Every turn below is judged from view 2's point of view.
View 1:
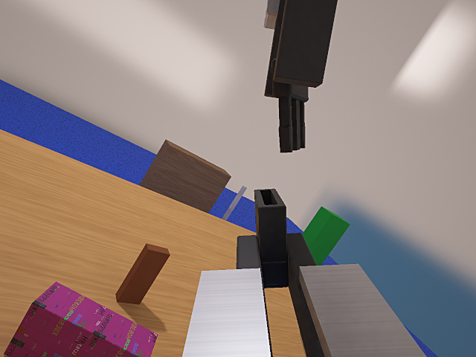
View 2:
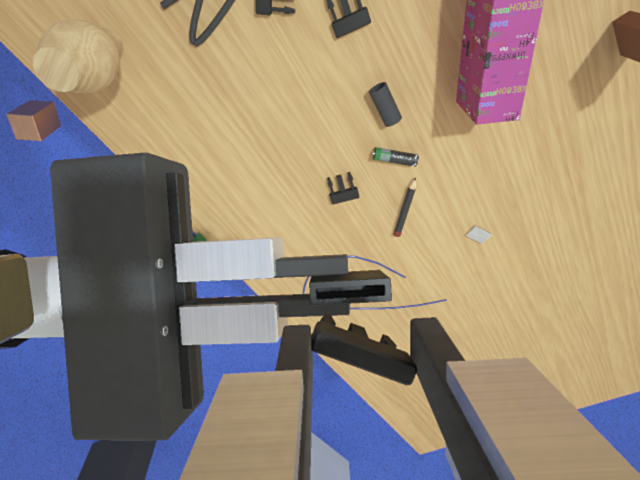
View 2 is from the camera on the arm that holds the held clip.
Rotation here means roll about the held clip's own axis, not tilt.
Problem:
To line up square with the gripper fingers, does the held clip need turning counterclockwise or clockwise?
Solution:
counterclockwise
